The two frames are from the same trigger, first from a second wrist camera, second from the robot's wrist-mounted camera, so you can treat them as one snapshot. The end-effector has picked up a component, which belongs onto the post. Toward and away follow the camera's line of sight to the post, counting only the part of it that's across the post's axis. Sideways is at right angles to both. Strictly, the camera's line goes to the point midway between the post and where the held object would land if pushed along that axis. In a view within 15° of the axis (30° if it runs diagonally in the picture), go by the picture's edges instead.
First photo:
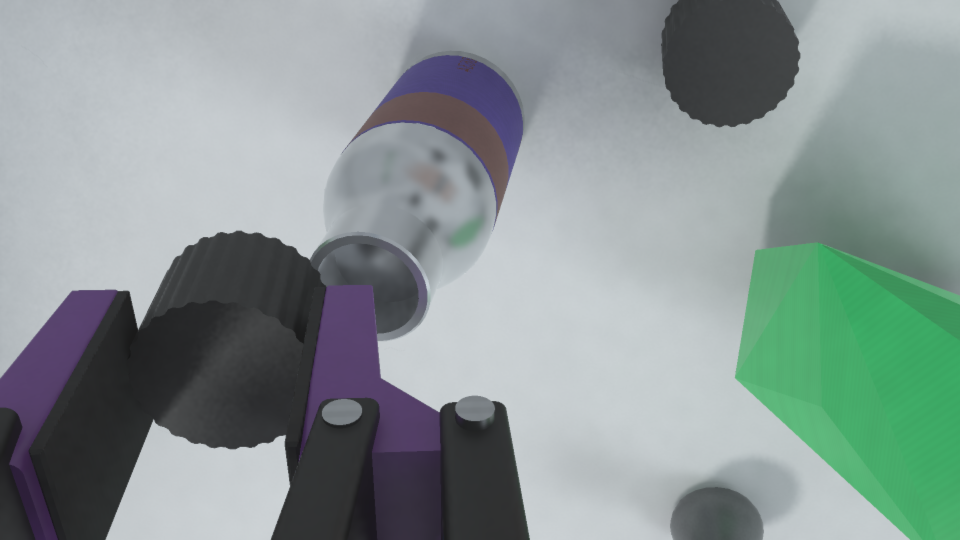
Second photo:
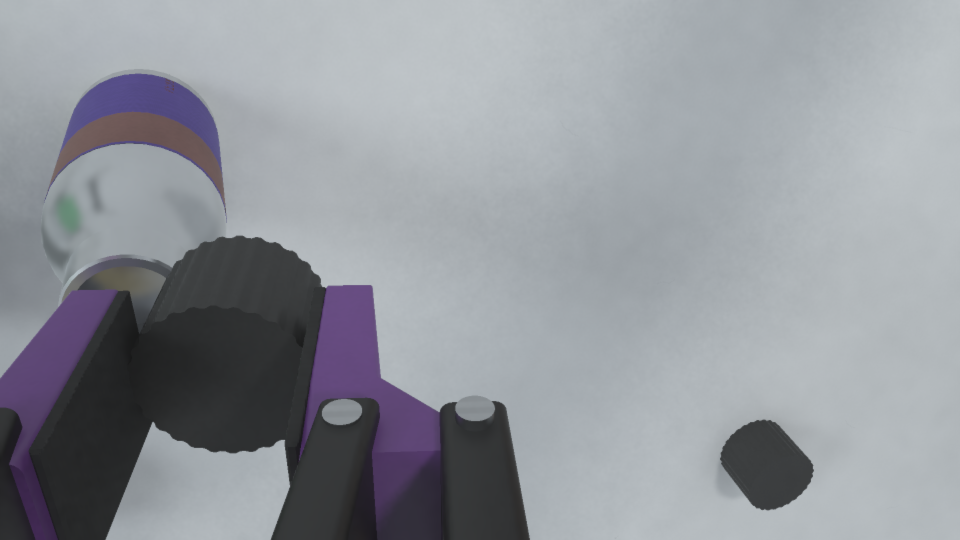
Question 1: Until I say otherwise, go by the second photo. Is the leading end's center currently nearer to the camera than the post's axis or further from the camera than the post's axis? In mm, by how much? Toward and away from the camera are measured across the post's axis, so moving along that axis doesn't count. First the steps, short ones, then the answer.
The second photo: leading end at (247, 307), post at (129, 312)
The first photo: leading end at (247, 302), post at (367, 290)
Let g be the gap along the axis, d the offset away from the second photo's camera, and s the offset to the right in the second photo
s ≈ 18.7 mm
In the second photo it looks -2.2 mm out along the axis: 0.53 g + 0.84 d - 0.1 s = -2.2
In the first photo it looks 10.9 mm out along the axis: 0.59 g - 0.77 d + 0.25 s = 10.9
Solving: g = 5.5 mm, d = -3.9 mm
Answer: Nearer, 3.9 mm
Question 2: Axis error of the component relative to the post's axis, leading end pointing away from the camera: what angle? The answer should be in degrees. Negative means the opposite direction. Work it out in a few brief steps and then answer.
If it were straight, the component would be seen about 32° from end-on
It's seen about 34° from end-on
Its back end leans 34 - 32 = 2° further from the camera, so its leading end points nearer to the camera
Answer: -2
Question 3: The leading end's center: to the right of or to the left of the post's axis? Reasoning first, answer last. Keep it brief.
Leading end at (247, 307), post at (129, 312)
Gap along the axis ≈ 5.6 mm
Pushed straight on, it lands at (245, 290)
Its miss has a component of 116.5 px to the right
Scale that way ≈ 6.23 px/mm
Offset = 116.5 / 6.23 = 18.7 mm
Answer: Right
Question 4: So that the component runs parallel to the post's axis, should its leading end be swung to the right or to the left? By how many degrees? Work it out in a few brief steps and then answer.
Leading end at (247, 307)
20 mm back along its center line: (224, 381)
If it were straight, that would be at (255, 378)
The difference has a component of 31.2 px to the left
At about 7.06 px/mm, that's 31.2 / 7.06 = 4.4 mm
Its back end leans asin(4.4 / 20) = 13° that way, so its leading end points to the right
Answer: Left, 13°
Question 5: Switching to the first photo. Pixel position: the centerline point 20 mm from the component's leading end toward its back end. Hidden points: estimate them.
(223, 376)
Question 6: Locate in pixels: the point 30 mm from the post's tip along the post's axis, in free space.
(308, 403)
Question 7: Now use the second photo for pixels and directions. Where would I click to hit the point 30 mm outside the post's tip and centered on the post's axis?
(117, 427)
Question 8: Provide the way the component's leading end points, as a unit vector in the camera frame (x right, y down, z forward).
[-0.06, -0.51, 0.86]
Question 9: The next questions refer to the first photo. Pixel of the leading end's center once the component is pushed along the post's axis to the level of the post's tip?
(259, 285)
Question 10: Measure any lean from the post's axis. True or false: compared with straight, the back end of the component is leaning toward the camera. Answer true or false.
true
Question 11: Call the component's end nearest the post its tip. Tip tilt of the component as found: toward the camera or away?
As found, the tip is tilted 7° away from the camera.
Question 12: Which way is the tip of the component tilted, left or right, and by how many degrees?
Left, 11 degrees
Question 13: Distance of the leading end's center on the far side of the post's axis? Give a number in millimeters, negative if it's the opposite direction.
+11.0
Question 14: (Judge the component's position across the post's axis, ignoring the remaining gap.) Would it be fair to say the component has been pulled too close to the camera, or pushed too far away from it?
pushed
